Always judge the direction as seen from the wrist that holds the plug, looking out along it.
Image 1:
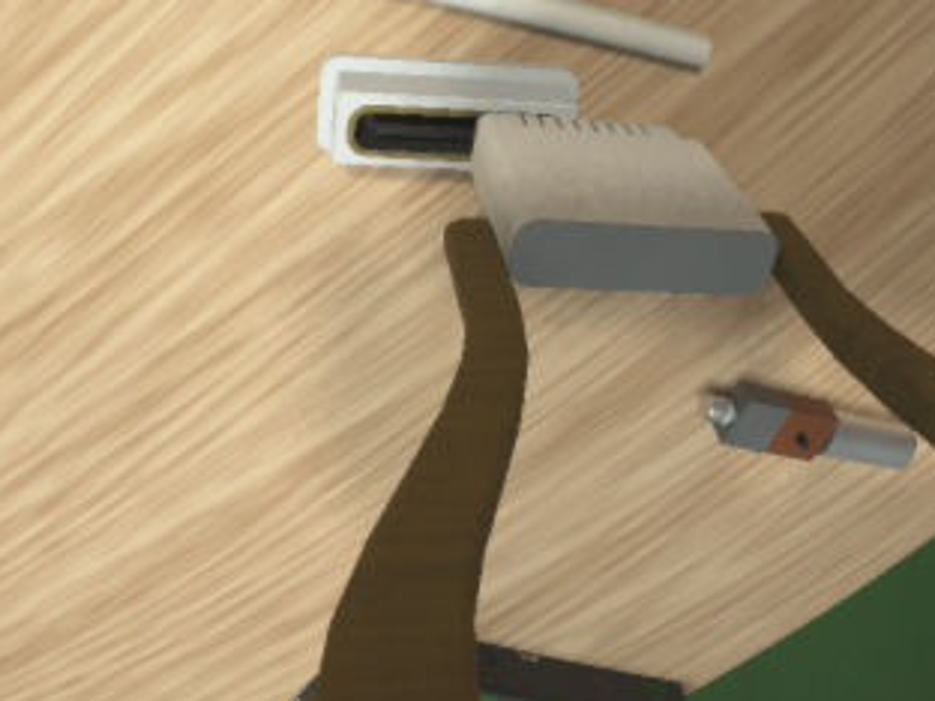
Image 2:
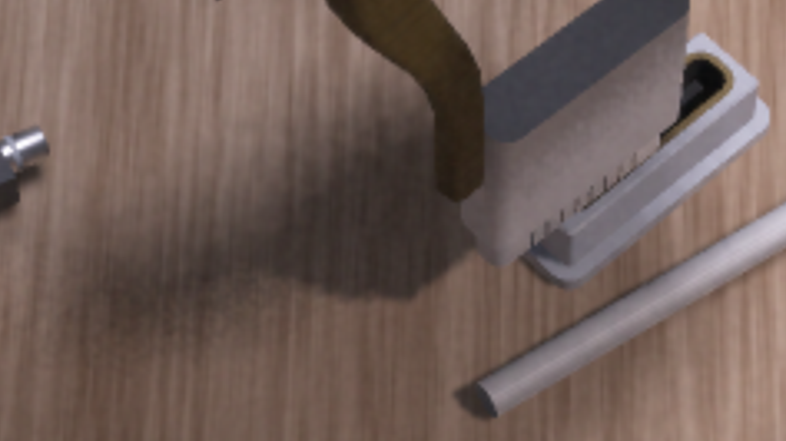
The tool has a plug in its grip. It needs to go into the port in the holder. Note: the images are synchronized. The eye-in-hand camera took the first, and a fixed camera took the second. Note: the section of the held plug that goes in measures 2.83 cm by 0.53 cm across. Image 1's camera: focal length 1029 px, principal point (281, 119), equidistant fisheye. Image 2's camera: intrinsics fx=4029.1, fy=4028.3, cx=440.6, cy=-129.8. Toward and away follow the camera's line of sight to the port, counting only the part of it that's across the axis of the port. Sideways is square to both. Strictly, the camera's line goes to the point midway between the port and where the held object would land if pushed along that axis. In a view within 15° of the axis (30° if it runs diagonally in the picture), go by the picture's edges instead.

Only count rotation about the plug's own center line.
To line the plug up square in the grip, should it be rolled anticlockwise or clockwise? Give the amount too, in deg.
anticlockwise, 4°
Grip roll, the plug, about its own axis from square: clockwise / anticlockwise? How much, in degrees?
clockwise, 4°
